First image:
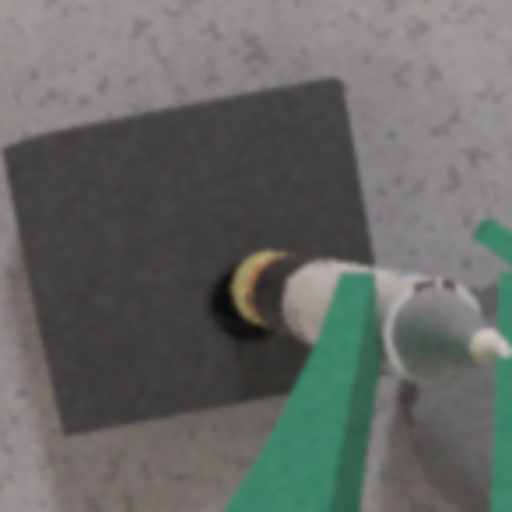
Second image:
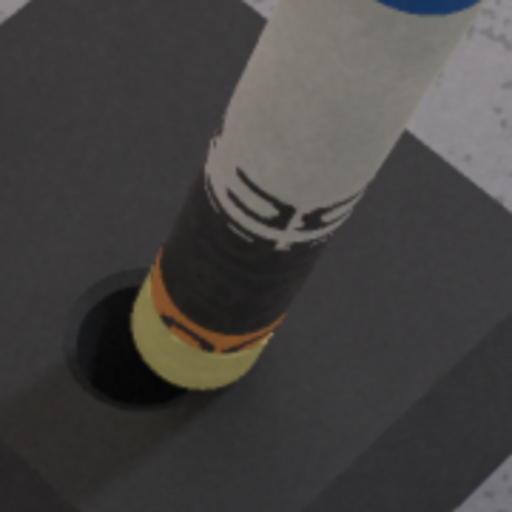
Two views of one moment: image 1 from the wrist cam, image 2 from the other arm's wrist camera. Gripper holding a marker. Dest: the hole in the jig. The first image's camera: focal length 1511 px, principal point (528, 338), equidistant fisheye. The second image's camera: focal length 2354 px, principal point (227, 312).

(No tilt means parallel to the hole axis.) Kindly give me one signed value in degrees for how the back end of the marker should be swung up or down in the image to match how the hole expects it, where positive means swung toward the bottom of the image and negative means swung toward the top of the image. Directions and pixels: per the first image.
+5°

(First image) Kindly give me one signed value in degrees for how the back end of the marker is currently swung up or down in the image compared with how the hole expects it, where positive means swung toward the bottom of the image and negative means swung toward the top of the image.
-5°

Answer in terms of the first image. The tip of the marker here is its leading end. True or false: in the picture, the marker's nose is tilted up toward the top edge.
False

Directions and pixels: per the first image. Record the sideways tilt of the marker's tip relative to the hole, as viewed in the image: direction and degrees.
Left, 14°

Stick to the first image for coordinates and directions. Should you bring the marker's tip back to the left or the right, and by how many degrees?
The right, 14°

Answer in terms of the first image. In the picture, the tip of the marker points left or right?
left

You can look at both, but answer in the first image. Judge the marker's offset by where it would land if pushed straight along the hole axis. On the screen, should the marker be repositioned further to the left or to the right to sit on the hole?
It should be repositioned further to the left.

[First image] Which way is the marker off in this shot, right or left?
It's off to the right.

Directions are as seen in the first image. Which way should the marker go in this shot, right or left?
It should go left.

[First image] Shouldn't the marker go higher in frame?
No
